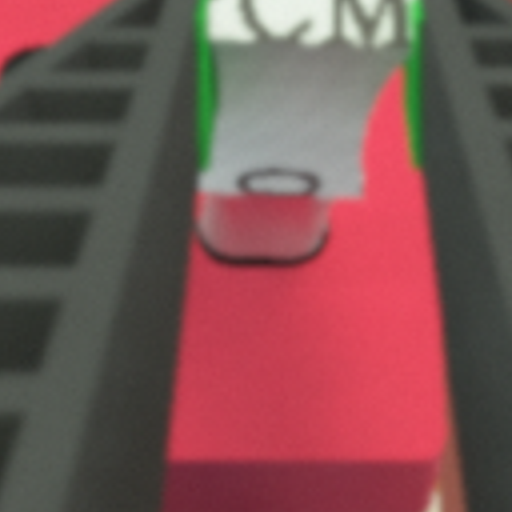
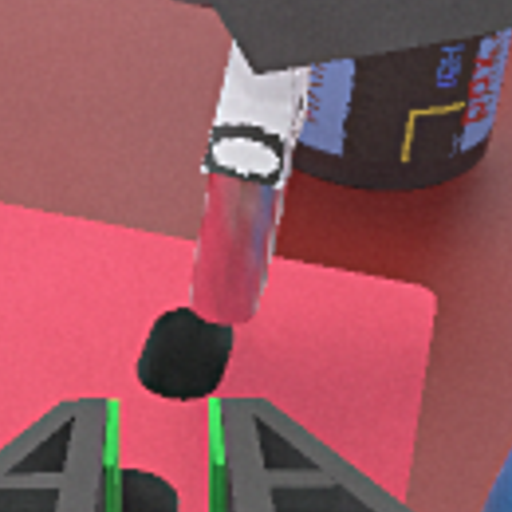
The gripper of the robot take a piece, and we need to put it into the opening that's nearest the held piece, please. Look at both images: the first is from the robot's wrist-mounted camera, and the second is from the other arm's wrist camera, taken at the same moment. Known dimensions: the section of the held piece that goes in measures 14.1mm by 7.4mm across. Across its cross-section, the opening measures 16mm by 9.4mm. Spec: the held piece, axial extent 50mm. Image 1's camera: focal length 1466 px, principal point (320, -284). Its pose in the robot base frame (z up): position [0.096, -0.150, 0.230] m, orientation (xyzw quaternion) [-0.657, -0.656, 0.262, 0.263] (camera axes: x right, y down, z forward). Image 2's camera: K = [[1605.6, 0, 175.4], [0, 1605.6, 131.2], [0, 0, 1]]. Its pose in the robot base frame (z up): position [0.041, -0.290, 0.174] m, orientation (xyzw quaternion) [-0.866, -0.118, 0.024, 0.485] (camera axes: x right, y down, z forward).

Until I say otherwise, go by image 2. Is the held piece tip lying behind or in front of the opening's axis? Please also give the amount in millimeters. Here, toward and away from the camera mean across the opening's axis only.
in front, 0.4 mm
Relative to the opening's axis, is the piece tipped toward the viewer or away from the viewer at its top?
away
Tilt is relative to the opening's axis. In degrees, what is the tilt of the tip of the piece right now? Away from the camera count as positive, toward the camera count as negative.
-6°
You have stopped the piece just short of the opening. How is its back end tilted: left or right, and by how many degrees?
Right, 4°
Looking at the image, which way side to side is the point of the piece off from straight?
Left
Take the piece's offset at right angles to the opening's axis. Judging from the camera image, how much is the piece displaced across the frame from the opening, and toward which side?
3.7 mm toward the right
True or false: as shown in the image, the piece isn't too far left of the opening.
True
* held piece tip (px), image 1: (261, 225)
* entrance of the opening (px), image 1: (263, 228)
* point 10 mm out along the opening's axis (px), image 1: (261, 190)
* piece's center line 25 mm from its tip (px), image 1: (284, 128)
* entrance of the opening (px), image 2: (186, 352)
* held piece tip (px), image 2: (227, 291)
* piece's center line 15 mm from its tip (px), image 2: (251, 166)
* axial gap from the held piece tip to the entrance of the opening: 9.2 mm
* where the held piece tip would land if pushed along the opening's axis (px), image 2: (220, 358)
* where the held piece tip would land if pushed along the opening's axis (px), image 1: (264, 259)
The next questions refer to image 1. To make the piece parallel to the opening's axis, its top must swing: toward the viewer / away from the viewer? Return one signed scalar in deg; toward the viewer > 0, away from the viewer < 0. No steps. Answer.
-3
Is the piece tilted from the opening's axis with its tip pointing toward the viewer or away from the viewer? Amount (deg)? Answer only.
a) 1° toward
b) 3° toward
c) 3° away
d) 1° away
c
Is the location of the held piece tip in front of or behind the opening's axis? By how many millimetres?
in front, 3.8 mm
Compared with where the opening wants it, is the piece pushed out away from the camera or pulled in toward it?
Pulled in
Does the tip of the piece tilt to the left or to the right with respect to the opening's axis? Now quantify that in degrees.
left, 7°
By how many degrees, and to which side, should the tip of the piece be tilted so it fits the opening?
7° to the right
